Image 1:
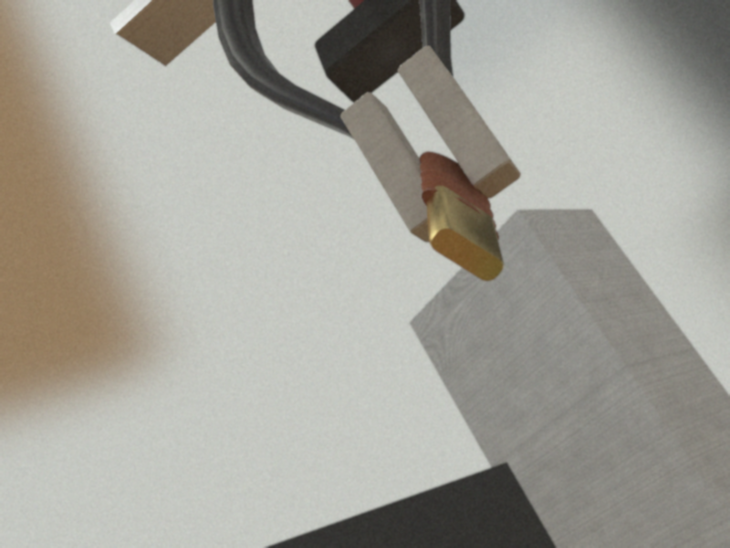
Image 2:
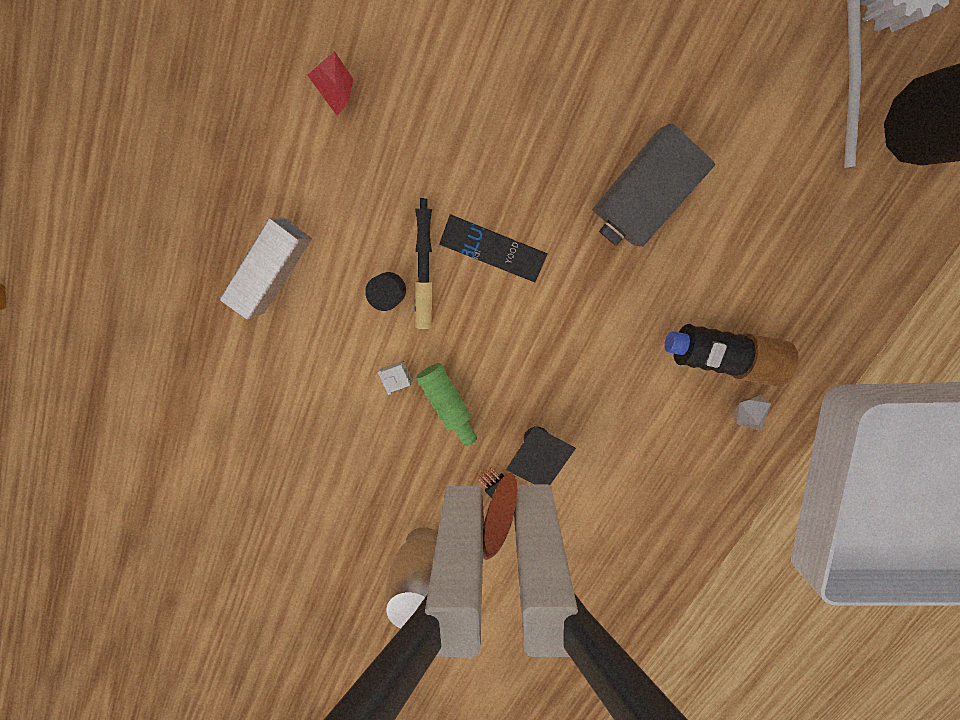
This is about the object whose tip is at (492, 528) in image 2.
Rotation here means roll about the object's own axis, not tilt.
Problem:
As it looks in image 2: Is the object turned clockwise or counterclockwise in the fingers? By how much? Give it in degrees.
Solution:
clockwise, 18°

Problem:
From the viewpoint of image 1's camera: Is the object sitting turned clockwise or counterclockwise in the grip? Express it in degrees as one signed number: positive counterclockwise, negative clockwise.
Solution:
18

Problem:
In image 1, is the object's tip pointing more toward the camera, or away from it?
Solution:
toward

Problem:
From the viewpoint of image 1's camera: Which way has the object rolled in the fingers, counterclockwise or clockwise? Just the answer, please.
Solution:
counterclockwise
